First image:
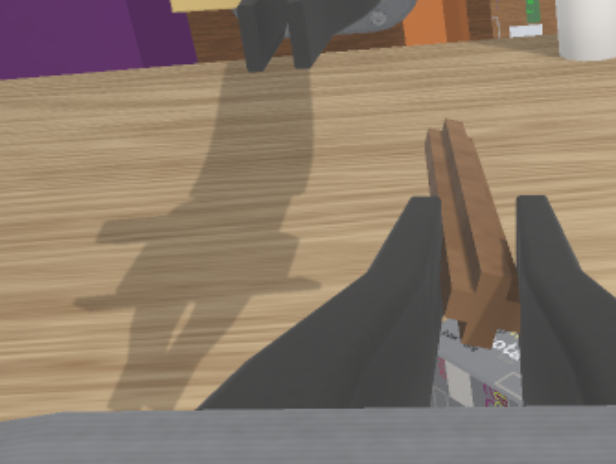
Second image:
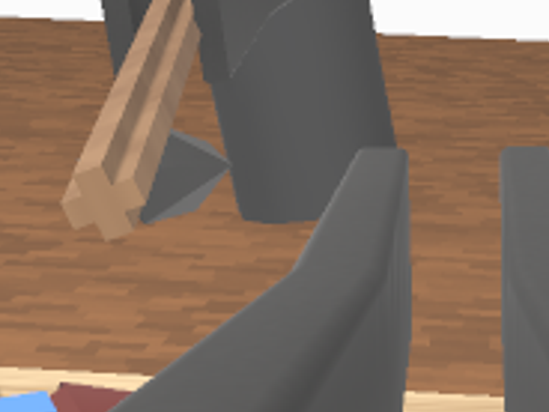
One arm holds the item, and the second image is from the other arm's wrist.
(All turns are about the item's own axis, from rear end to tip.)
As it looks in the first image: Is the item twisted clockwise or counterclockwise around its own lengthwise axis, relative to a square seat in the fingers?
Clockwise

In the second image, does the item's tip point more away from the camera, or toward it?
Toward

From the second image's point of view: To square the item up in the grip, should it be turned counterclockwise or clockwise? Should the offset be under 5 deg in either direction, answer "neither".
Clockwise

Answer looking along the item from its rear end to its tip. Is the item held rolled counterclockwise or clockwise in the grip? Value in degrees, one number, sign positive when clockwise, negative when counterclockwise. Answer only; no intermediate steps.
16

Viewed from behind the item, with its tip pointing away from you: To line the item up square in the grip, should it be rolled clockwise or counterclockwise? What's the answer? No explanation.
Counterclockwise
